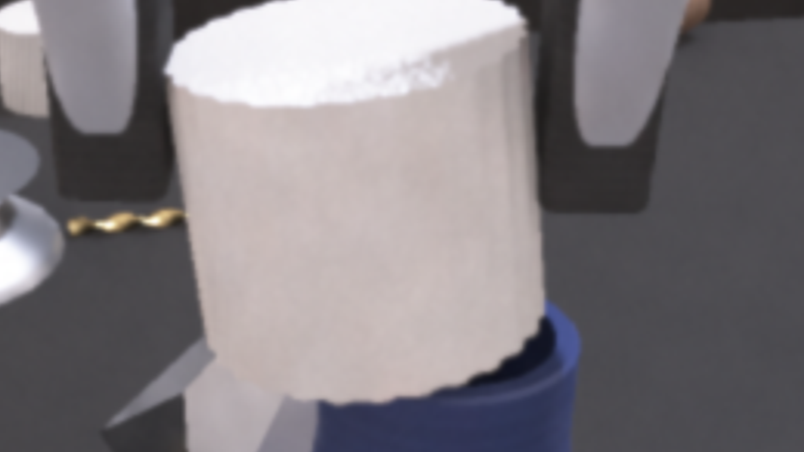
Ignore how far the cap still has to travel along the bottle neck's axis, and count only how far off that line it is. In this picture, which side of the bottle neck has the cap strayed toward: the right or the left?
It has strayed toward the left.
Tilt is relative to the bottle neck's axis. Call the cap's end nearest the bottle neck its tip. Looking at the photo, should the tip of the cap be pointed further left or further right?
It should be pointed further left.
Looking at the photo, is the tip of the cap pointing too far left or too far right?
It's pointing too far right.
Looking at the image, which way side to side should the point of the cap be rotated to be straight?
Left
